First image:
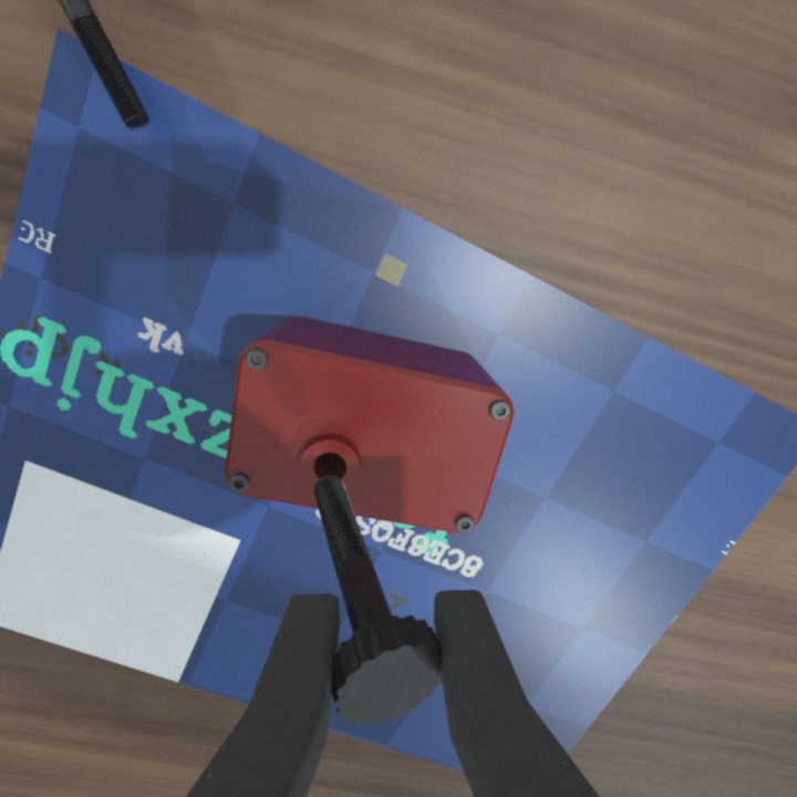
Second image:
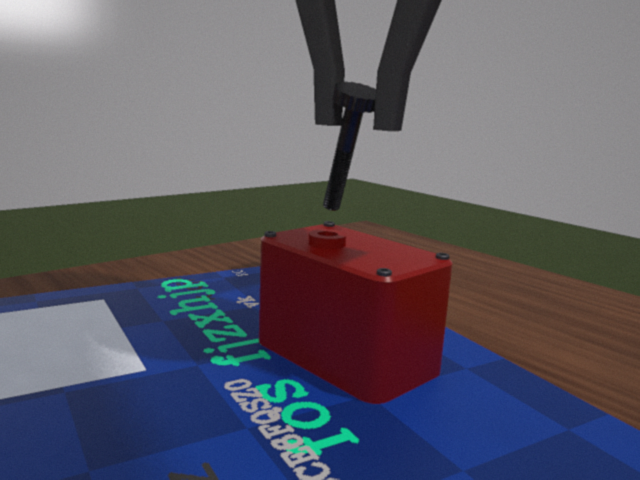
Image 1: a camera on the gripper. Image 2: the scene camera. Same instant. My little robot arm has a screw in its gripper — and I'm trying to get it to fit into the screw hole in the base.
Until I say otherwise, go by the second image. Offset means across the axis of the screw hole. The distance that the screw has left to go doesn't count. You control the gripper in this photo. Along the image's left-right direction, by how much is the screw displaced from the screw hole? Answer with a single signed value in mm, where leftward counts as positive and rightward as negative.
-1 mm
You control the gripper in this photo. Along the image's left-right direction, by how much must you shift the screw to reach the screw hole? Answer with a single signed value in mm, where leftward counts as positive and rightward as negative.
+1 mm
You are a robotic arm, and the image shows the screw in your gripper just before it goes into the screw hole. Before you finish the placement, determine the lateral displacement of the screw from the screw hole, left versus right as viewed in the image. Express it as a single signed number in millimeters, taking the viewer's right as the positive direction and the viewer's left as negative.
+1 mm
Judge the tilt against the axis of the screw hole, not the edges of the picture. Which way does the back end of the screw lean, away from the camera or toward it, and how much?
Toward the camera, 18 degrees.
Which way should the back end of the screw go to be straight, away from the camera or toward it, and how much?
Away from the camera, 18 degrees.
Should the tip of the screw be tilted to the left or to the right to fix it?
The tip should be tilted to the right.
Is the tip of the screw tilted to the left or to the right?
The tip is tilted to the left.
